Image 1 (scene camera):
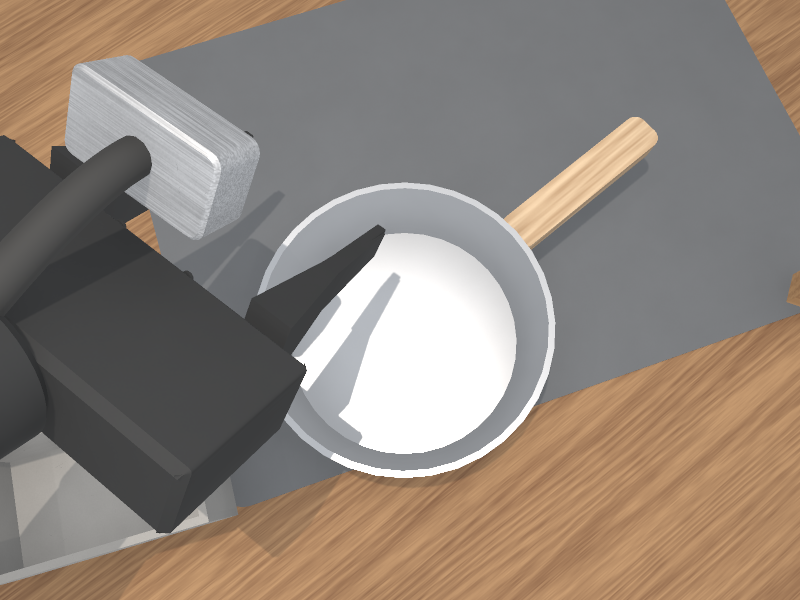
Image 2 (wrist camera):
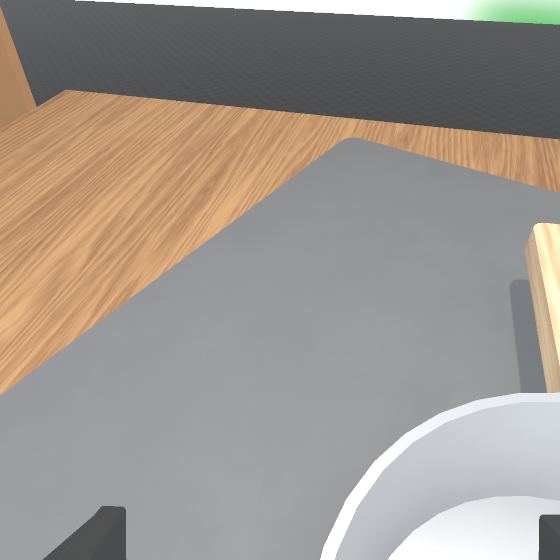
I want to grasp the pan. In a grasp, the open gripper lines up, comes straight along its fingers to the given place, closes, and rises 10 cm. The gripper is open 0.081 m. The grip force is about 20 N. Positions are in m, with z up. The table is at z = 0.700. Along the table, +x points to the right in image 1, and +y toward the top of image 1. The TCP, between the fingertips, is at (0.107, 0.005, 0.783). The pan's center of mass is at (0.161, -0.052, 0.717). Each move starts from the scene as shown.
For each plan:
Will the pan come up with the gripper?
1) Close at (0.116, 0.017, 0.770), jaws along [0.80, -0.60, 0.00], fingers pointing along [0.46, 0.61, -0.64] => No.
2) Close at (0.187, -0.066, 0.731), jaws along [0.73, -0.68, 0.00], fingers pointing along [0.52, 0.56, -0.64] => No.
